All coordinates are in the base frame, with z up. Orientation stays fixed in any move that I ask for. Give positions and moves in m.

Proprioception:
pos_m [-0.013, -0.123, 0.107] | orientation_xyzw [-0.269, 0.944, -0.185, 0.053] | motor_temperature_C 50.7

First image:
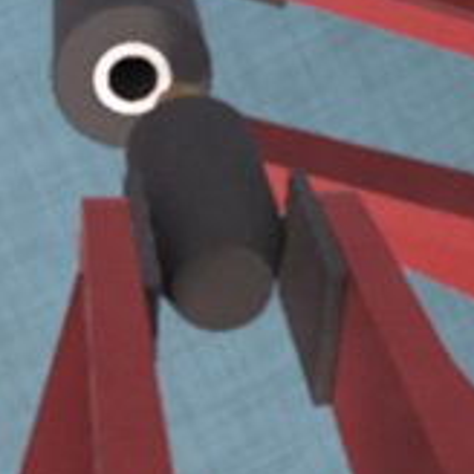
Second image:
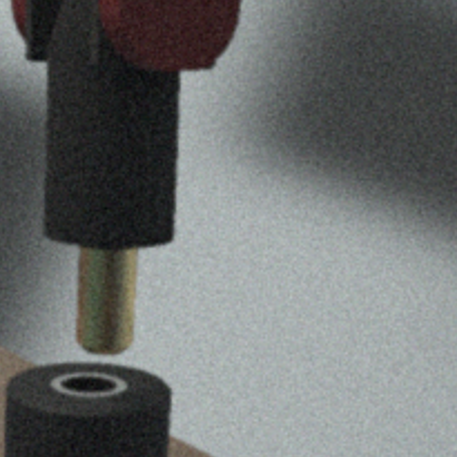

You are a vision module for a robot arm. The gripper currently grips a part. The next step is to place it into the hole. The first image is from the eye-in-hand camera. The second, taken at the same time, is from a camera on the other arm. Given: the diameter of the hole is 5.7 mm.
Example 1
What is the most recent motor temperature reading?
50.7 C
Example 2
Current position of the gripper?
[-0.013, -0.123, 0.107]
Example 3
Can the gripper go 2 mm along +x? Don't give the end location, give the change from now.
[0.002, 0.000, 0.000]
